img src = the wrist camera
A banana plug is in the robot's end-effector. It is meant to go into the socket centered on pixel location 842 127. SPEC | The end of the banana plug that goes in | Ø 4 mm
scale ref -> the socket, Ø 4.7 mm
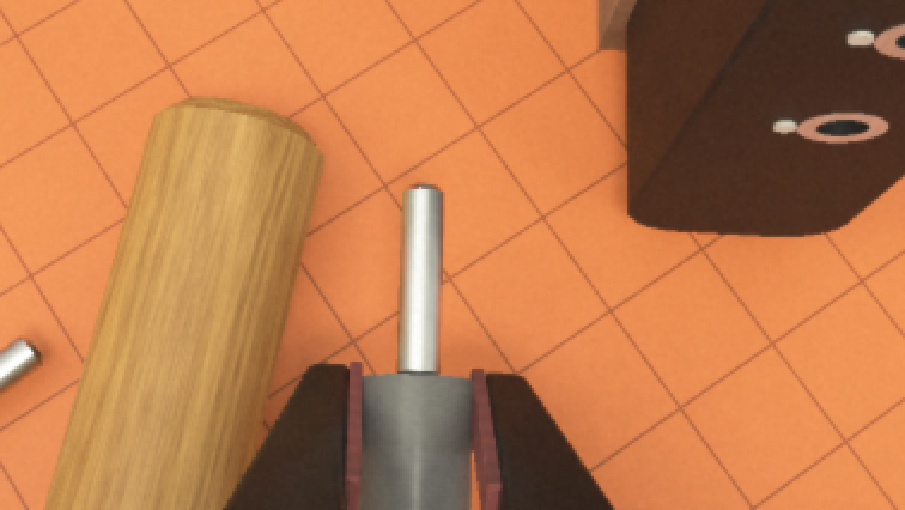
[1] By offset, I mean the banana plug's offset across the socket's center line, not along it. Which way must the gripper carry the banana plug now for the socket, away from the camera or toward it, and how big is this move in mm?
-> Toward the camera, 4.4 mm.

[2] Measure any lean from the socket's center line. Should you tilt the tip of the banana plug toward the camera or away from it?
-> away

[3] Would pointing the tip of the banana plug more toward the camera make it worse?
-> Yes

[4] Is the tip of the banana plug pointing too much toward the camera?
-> Yes

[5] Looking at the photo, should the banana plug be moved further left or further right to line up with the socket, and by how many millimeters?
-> Further right, 37.9 mm

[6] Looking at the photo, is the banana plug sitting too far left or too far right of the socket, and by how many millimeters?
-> Too far left, 37.9 mm
